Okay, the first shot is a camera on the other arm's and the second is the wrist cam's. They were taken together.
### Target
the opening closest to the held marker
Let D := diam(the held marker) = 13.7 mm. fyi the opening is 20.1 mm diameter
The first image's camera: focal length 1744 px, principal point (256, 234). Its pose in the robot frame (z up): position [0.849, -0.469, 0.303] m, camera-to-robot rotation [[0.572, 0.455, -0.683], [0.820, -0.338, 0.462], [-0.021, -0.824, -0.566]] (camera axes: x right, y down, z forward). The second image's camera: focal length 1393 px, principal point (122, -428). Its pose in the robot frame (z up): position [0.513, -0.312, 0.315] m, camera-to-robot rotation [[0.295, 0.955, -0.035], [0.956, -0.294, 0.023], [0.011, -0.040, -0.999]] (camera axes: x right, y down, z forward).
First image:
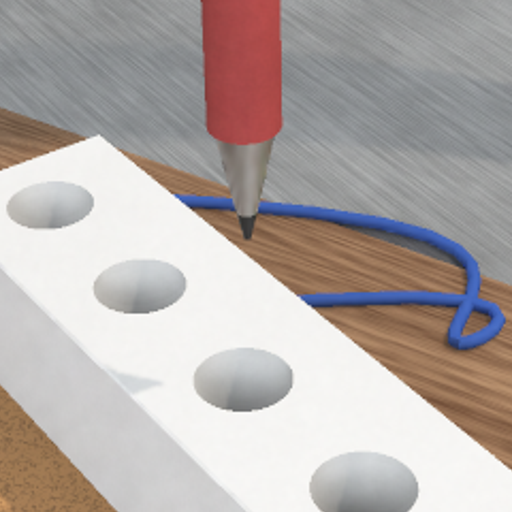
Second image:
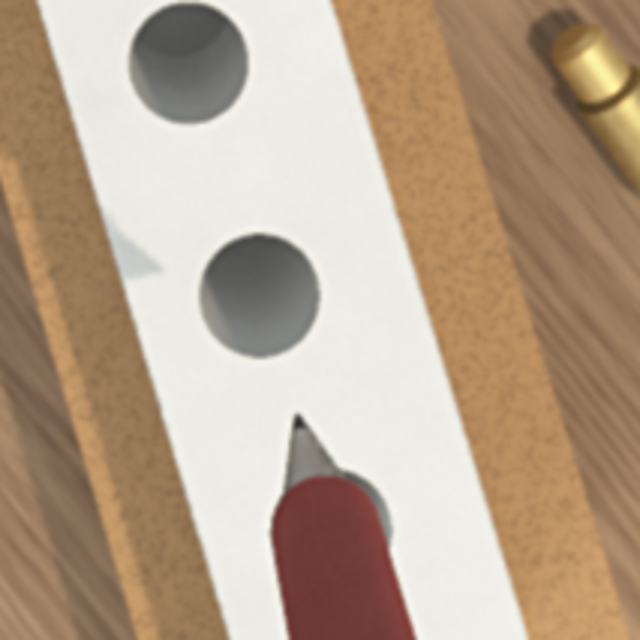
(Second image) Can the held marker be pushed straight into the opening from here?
Yes. It's lined up and straight, so guide it straight in.
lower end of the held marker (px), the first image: (247, 238)
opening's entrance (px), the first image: (243, 379)
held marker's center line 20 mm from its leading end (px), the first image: (244, 147)
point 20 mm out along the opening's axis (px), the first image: (240, 298)
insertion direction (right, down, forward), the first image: [0.02, 0.82, 0.57]
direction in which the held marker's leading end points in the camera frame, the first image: [0.02, 0.82, 0.56]
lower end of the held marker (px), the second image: (297, 417)
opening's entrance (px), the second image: (259, 295)
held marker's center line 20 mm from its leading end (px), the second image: (319, 508)
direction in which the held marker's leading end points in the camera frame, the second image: [-0.01, 0.04, 1.00]
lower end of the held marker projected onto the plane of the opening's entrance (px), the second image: (269, 299)
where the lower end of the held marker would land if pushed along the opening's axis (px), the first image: (251, 379)
